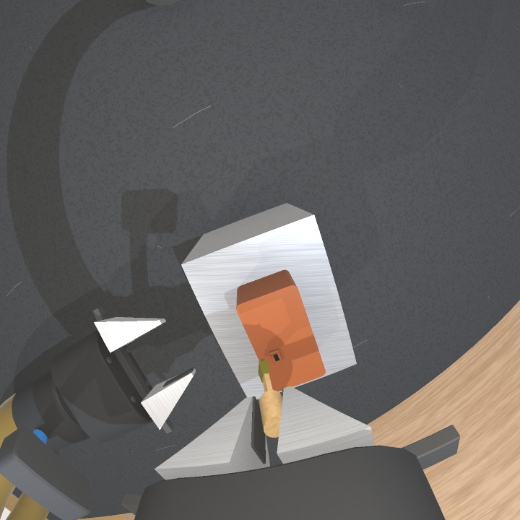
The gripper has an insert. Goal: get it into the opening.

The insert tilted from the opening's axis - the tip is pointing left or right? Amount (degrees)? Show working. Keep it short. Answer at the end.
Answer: Tip at (262, 361)
30 mm back along its center line: (270, 398)
If it were straight, that would be at (266, 399)
The difference has a component of 3.3 px right
At about 2.29 px/mm, that's 3.3 / 2.29 = 1.4 mm
Its rear end leans asin(1.4 / 30) = 3° that way, so its tip points left
Answer: Left, 3°

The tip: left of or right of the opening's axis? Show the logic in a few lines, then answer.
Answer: Tip at (262, 361), opening at (276, 357)
Gap along the axis ≈ 1.9 mm
Pushed straight in, it lands at (262, 359)
Its miss has a component of 14.6 px left
Scale that way ≈ 1.89 px/mm
Offset = 14.6 / 1.89 = 7.7 mm
Answer: Left

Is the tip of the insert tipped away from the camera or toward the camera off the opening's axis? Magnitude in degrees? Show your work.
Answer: Tip at (262, 361)
30 mm back along its center line: (270, 398)
If it were straight, that would be at (266, 399)
The difference has a component of 0.7 px toward the camera
At about 1.63 px/mm, that's 0.7 / 1.63 = 0.4 mm
Its rear end leans asin(0.4 / 30) = 1° that way, so its tip points away from the camera
Answer: Away, 1°
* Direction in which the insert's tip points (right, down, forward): [-0.11, -0.23, 0.97]
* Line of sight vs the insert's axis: 34°
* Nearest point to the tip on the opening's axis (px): (276, 359)
